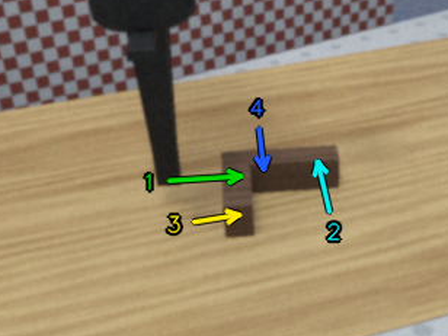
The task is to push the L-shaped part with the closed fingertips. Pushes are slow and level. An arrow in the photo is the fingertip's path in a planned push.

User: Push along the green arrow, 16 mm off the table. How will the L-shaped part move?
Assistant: It slides along with almost no turn.
